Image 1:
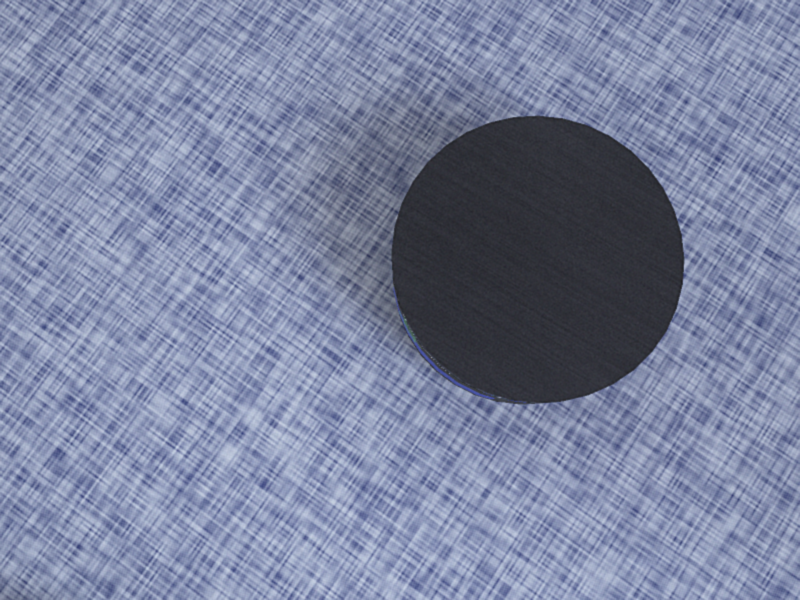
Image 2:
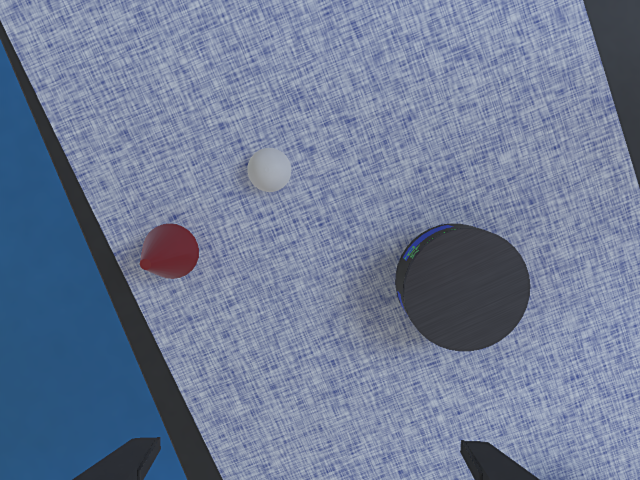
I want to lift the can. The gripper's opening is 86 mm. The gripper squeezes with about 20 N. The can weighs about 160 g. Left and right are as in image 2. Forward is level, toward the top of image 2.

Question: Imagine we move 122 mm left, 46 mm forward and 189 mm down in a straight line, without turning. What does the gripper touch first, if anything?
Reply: Nothing
